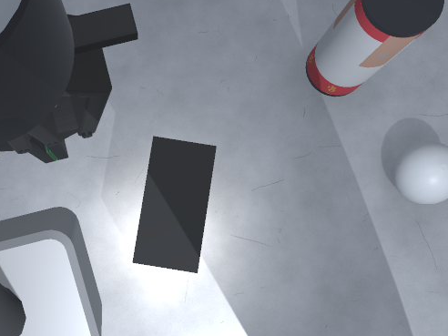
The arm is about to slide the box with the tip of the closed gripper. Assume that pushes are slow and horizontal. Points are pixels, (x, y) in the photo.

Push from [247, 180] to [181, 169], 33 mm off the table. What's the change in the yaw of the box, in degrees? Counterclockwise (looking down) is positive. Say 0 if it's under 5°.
46
